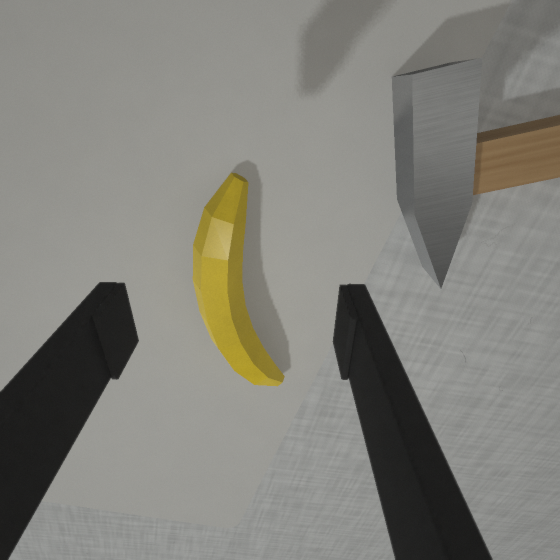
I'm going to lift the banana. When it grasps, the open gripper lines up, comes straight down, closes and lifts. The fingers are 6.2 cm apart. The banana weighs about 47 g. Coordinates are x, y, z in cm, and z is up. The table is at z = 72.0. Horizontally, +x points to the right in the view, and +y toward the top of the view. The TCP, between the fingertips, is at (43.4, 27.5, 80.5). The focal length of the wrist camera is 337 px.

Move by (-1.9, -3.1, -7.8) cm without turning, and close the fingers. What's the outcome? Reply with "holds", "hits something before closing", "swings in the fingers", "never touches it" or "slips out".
holds

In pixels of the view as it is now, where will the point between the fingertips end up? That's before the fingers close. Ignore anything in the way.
(219, 278)

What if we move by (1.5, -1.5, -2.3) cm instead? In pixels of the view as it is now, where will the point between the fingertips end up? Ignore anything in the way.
(282, 310)

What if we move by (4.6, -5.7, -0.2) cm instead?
(362, 428)

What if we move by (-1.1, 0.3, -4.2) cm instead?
(217, 247)

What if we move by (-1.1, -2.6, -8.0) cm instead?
(232, 268)
